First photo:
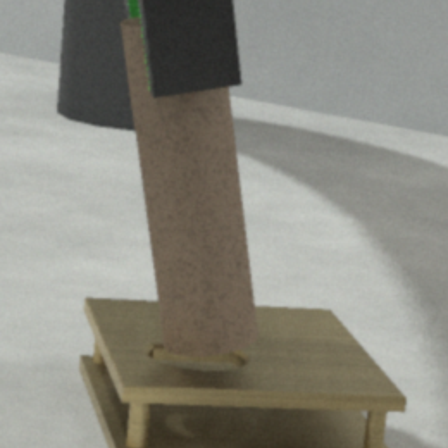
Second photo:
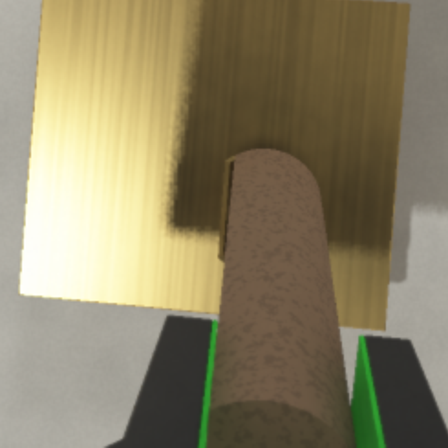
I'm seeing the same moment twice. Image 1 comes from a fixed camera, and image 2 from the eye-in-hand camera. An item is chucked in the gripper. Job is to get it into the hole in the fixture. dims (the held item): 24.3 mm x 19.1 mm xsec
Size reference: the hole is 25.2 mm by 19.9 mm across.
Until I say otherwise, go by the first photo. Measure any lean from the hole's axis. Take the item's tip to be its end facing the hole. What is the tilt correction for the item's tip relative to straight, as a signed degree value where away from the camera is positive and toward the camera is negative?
-2.8°
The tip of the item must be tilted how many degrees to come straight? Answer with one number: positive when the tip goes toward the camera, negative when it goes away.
+2.8°
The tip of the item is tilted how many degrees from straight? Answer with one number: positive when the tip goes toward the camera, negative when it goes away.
-2.8°
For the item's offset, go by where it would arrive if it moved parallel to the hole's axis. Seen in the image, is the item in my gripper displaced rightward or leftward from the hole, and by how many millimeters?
Rightward, 3.2 mm
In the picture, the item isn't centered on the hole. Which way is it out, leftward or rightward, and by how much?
Rightward, 3.2 mm
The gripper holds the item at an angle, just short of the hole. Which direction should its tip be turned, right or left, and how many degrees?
Left, 12.3 degrees
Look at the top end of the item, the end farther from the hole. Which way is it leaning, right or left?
Left
